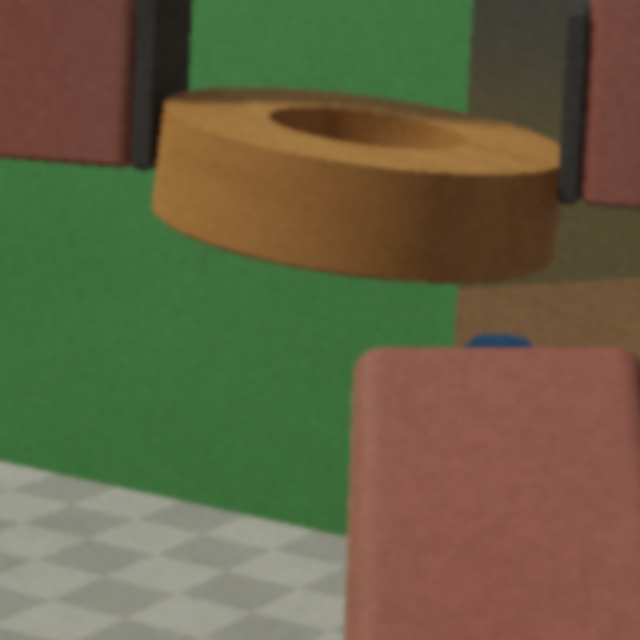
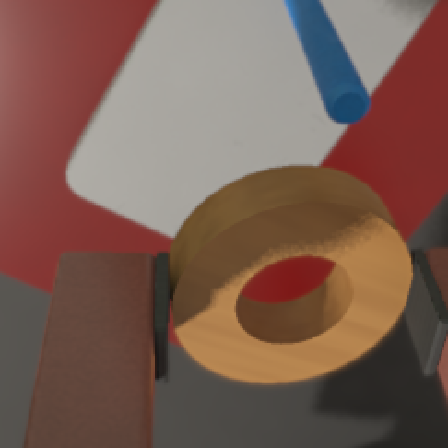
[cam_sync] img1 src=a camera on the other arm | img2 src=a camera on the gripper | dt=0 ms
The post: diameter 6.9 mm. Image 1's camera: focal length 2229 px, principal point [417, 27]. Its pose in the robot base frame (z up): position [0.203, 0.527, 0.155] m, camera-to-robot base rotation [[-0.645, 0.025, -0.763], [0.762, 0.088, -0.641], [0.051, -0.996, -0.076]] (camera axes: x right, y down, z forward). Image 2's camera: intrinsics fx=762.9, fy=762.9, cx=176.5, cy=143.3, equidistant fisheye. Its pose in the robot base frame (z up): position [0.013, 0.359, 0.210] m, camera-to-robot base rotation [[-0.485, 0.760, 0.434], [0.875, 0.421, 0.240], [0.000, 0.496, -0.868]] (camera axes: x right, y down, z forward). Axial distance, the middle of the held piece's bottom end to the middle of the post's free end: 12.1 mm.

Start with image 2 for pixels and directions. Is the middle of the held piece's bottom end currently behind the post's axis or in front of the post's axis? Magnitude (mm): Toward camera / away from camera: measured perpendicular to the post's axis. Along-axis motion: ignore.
behind, 14.5 mm
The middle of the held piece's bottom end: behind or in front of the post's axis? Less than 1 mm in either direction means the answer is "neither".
behind
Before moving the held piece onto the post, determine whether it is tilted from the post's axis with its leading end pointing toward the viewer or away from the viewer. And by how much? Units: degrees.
toward, 3°
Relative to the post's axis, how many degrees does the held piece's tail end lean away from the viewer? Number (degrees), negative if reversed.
+3
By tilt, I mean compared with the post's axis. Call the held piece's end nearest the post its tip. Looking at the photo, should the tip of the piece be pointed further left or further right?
It should be pointed further right.
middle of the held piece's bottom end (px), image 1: [354, 229]
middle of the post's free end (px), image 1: [500, 339]
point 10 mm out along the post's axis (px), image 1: [506, 230]
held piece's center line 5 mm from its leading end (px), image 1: [362, 171]
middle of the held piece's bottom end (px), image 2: [282, 261]
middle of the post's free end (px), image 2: [349, 107]
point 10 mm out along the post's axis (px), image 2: [363, 141]
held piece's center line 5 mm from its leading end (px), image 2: [289, 284]
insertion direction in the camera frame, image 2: [0.00, -0.50, 0.87]
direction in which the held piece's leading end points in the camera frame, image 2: [-0.09, -0.52, 0.85]
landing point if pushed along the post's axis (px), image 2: [273, 213]
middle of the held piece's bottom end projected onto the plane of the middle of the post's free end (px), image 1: [347, 373]
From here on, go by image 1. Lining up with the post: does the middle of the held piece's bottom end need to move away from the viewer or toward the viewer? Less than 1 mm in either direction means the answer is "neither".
away
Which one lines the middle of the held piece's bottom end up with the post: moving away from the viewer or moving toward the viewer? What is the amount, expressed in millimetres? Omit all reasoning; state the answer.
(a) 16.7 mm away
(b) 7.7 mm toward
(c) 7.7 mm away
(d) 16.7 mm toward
a
